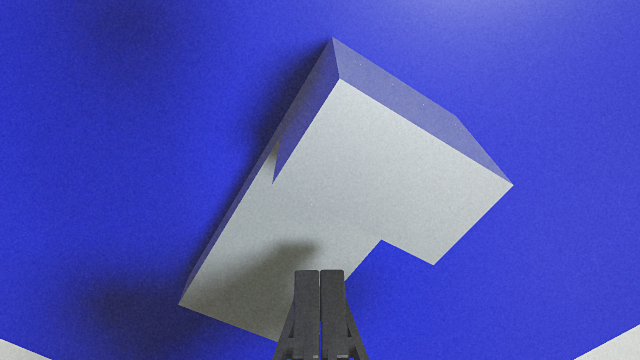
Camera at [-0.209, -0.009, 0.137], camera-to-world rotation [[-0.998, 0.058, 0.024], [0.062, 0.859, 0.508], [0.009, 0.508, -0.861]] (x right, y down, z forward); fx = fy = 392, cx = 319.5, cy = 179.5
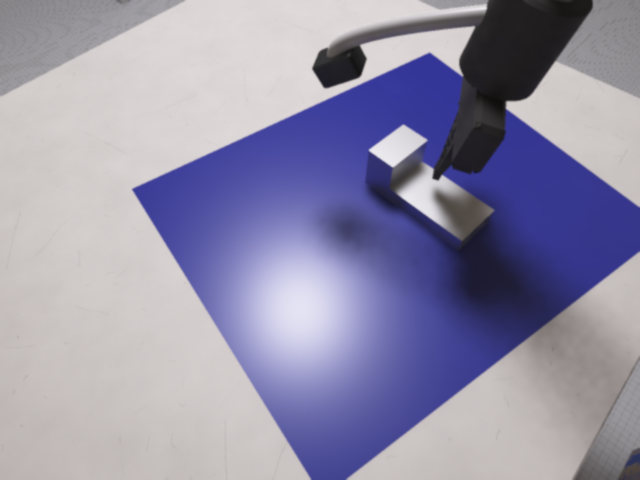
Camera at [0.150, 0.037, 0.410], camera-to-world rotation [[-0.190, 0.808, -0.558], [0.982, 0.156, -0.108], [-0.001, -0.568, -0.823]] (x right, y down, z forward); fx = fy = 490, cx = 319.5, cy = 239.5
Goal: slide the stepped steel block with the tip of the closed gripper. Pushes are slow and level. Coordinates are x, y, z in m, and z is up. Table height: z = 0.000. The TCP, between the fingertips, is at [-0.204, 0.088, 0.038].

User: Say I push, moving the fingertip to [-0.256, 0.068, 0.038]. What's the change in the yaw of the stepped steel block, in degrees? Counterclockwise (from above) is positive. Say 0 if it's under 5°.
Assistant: 10

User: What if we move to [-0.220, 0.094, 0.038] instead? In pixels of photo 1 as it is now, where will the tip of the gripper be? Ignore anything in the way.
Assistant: [366, 286]
